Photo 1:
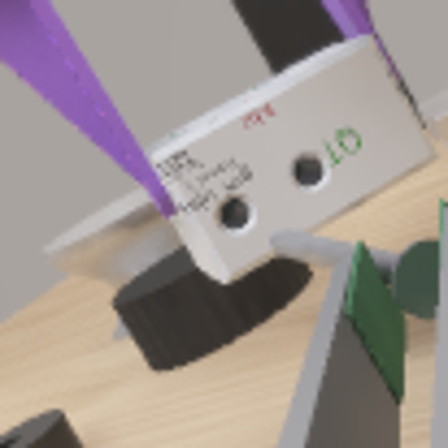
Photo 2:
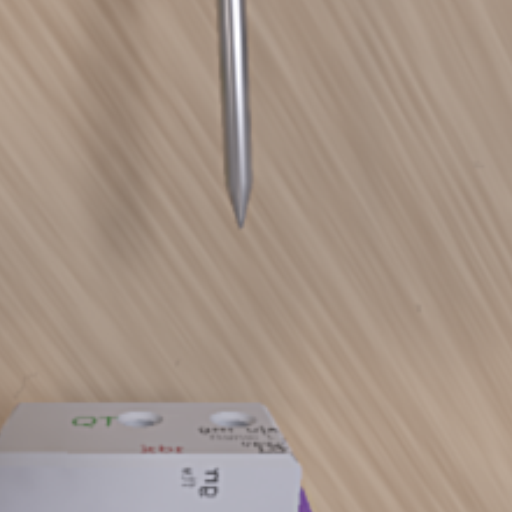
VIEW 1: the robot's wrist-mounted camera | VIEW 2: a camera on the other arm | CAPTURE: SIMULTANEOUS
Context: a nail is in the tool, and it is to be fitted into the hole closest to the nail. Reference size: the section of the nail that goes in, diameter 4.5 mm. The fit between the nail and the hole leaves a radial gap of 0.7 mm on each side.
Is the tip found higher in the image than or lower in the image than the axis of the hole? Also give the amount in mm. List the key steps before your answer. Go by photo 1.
Tip at (272, 238), hole at (235, 214)
Gap along the axis ≈ 31.1 mm
Pushed straight in, it lands at (243, 228)
Its miss has a component of 14.6 px toward the bottom of the picture
Scale that way ≈ 5.38 px/mm
Offset = 14.6 / 5.38 = 2.7 mm
Answer: 2.7 mm lower
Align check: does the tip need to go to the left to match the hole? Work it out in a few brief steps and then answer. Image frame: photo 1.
Tip at (272, 238), hole at (235, 214)
Gap along the axis ≈ 31.1 mm
Pushed straight in, it lands at (243, 228)
Its miss has a component of 7.9 px to the right
Scale that way ≈ 5.46 px/mm
Offset = 7.9 / 5.46 = 1.4 mm
Answer: yes
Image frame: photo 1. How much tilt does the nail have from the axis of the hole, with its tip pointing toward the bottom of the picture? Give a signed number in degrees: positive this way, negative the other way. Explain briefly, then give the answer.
Tip at (272, 238)
50 mm back along its center line: (376, 265)
If it were straight, that would be at (336, 261)
The difference has a component of 5.6 px toward the bottom of the picture
At about 7.47 px/mm, that's 5.6 / 7.47 = 0.7 mm
Its tail end leans asin(0.7 / 50) = 1° that way, so its tip points toward the top of the picture
Answer: -1
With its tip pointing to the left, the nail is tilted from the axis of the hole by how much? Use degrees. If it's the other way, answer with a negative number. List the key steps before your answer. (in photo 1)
Tip at (272, 238)
50 mm back along its center line: (376, 265)
If it were straight, that would be at (336, 261)
The difference has a component of 40.5 px to the right
At about 7.37 px/mm, that's 40.5 / 7.37 = 5.5 mm
Its tail end leans asin(5.5 / 50) = 6° that way, so its tip points to the left
Answer: 6
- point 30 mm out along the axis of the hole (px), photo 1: (262, 222)
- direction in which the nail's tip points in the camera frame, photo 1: [-0.44, 0.03, 0.90]
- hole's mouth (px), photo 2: (233, 419)
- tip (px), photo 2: (240, 228)
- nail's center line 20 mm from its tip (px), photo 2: (234, 91)
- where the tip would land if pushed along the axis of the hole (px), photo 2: (231, 413)
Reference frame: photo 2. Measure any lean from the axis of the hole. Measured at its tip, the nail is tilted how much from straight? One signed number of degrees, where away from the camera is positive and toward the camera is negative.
-3°
